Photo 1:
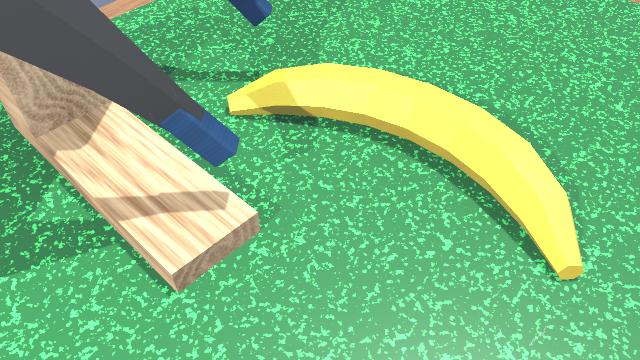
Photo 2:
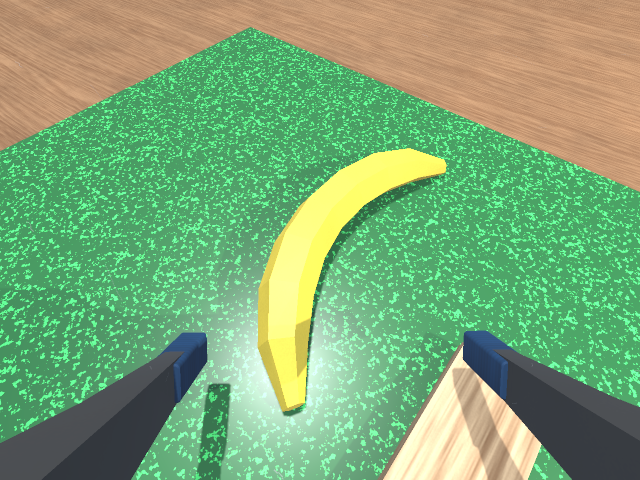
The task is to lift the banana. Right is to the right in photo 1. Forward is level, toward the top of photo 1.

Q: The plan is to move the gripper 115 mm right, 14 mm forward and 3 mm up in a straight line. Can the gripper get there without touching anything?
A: Yes
